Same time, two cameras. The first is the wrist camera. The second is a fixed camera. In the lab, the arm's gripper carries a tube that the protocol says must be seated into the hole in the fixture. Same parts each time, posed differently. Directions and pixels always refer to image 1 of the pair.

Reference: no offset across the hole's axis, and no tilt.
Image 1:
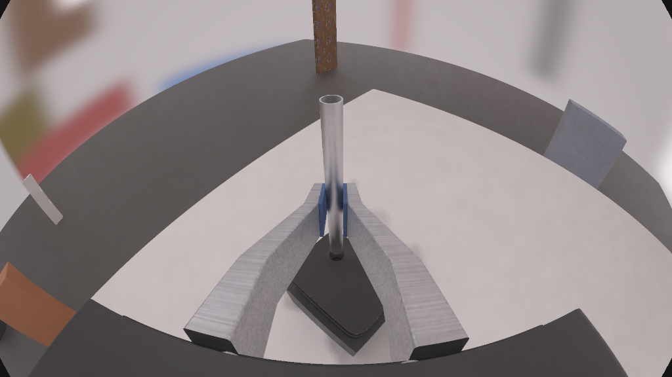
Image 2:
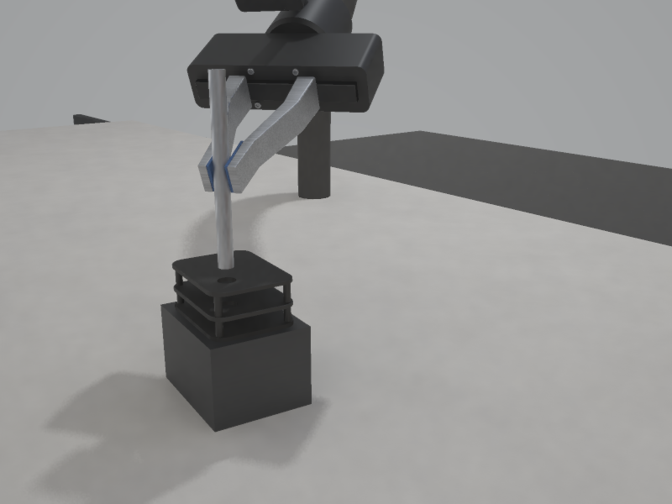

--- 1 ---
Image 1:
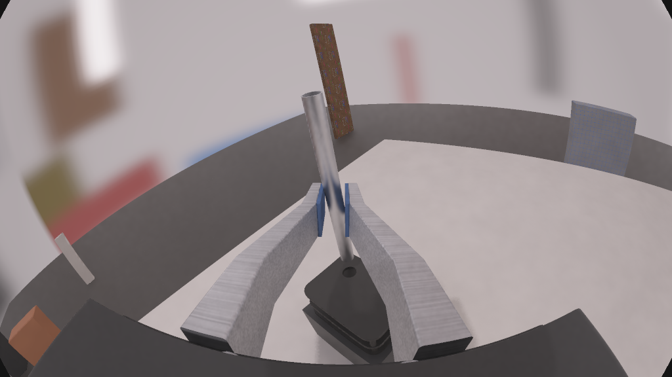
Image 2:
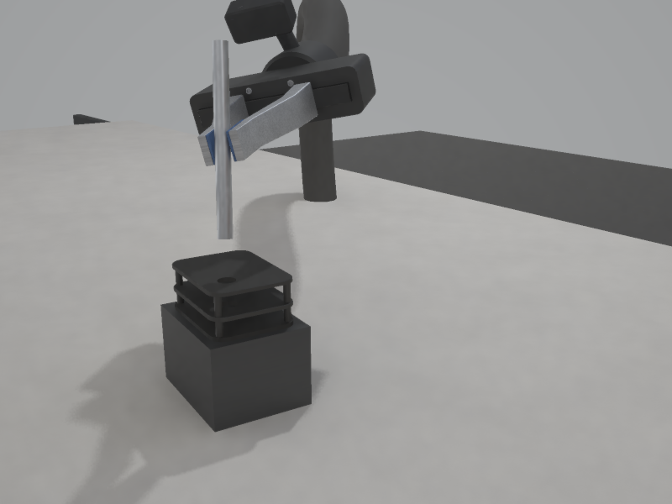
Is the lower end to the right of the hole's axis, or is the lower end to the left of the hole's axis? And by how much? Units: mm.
1.4 mm right

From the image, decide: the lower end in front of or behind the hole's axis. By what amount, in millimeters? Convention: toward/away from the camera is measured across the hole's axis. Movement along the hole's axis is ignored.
6.7 mm in front

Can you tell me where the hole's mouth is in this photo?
(349, 272)

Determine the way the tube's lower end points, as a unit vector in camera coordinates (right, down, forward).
[0.16, 0.79, 0.59]

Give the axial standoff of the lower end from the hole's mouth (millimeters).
26.1
